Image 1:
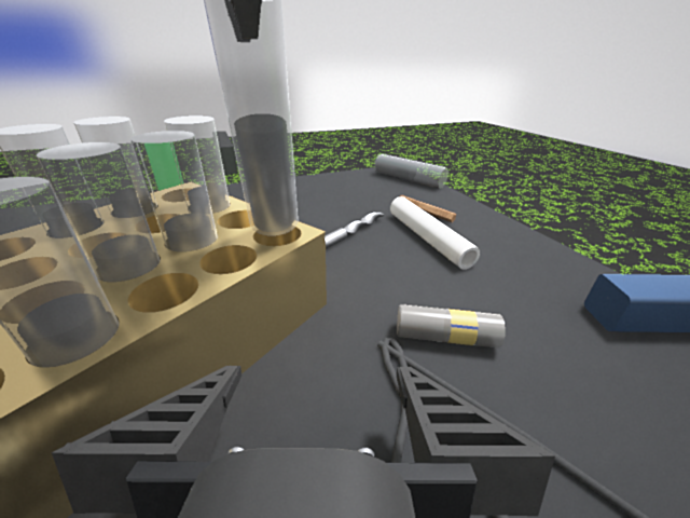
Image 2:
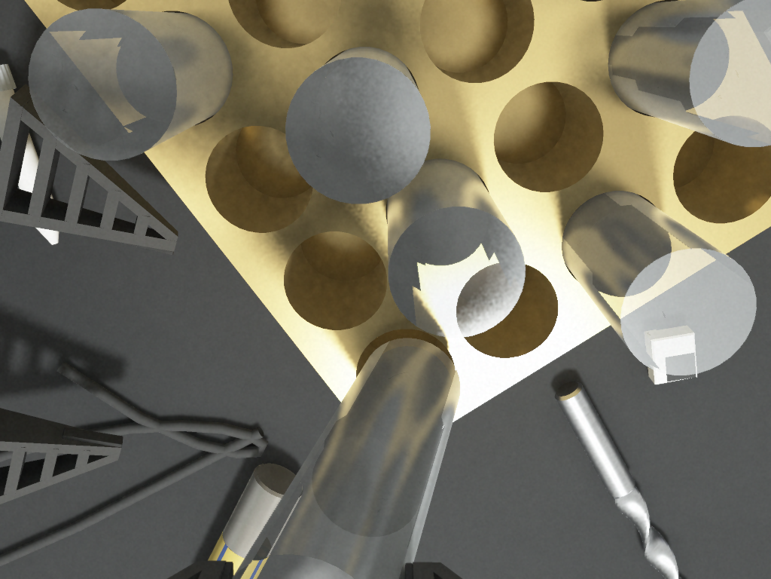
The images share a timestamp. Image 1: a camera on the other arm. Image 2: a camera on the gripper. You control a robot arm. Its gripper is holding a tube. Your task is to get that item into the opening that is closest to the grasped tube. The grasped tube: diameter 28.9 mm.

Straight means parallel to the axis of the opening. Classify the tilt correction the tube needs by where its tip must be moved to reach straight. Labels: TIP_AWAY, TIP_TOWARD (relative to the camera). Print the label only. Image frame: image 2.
TIP_TOWARD

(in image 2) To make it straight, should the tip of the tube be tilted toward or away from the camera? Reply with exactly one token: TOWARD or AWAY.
TOWARD

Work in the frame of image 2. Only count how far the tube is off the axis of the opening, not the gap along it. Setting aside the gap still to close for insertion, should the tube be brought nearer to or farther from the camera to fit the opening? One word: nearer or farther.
farther

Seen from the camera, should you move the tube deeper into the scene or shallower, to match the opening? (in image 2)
Deeper

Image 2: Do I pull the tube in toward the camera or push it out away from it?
Push it out away from the camera, 0.8 mm.

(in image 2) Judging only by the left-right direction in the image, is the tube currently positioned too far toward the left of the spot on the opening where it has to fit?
No

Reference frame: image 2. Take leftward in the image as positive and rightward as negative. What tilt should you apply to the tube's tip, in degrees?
11°
